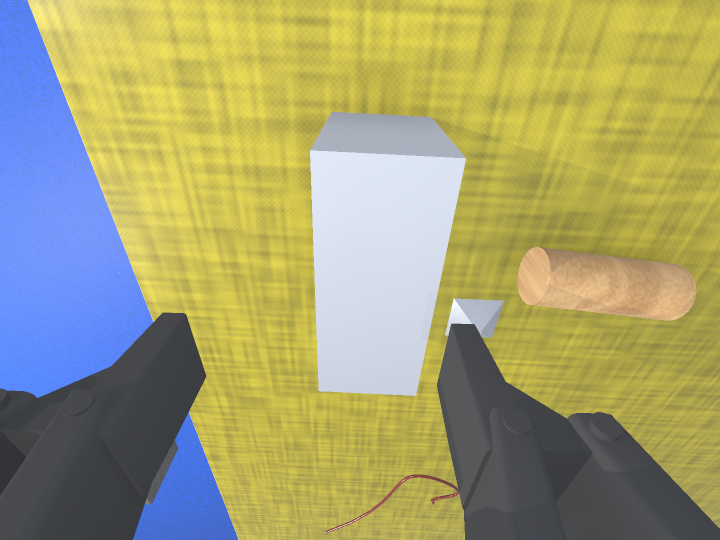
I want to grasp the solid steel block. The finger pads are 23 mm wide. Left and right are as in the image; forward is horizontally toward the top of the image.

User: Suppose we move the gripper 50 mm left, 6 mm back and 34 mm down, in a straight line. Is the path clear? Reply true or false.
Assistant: true

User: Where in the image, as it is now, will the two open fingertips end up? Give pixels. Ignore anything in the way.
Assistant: (104, 286) and (283, 293)
